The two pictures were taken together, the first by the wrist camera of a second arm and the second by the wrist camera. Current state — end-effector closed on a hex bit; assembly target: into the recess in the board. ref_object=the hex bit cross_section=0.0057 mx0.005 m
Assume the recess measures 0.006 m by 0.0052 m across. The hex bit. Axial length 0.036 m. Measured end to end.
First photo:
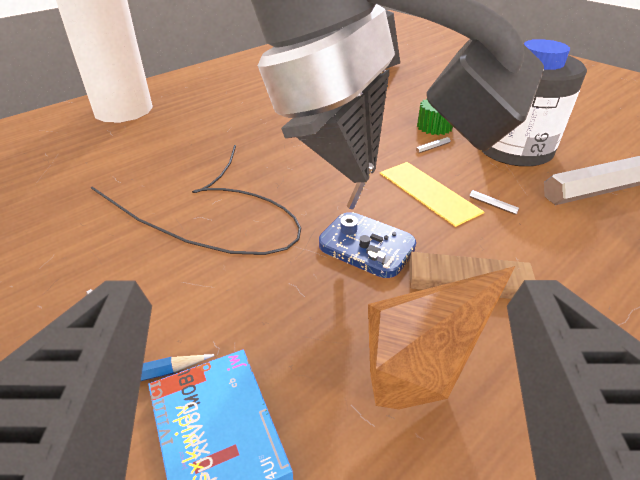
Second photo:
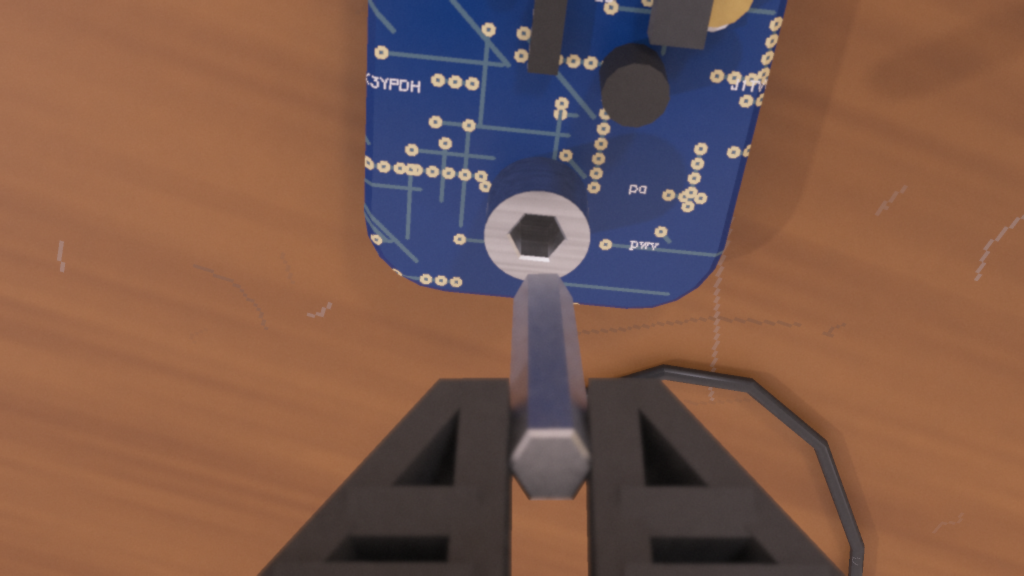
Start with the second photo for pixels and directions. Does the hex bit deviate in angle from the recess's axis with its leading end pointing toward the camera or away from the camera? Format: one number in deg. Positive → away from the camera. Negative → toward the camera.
17

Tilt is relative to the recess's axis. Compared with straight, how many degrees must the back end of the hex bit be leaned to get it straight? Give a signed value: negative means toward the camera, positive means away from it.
+17°

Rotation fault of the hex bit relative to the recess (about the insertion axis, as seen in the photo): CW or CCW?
CCW

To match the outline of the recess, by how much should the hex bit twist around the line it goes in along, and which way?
Clockwise, 7°.

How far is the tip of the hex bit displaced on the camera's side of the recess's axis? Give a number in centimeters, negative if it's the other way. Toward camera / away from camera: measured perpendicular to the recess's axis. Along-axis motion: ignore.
0.1

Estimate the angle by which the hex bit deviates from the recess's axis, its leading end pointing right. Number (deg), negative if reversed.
-1
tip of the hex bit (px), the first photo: (350, 206)
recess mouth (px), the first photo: (349, 220)
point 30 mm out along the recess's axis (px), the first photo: (351, 182)
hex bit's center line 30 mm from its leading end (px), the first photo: (366, 172)
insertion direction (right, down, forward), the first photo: [0.01, 0.76, 0.65]
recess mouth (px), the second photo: (537, 237)
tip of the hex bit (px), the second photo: (542, 297)
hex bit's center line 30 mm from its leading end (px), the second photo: (549, 427)
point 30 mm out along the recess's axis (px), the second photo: (534, 425)
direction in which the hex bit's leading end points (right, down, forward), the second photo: [0.01, -0.29, 0.96]
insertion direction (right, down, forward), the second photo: [0.03, -0.56, 0.83]
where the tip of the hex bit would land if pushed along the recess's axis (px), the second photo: (543, 233)
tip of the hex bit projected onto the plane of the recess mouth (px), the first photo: (349, 221)
